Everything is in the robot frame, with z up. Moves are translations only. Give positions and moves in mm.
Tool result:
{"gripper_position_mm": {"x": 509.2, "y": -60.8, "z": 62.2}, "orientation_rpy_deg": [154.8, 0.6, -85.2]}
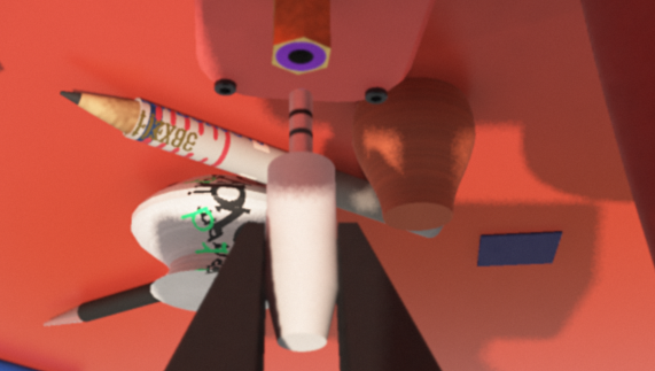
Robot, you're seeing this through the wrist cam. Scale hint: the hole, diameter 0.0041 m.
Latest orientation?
[154.8, 0.6, -85.2]

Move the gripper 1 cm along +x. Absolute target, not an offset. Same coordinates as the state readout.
{"x": 519.2, "y": -60.8, "z": 62.2}
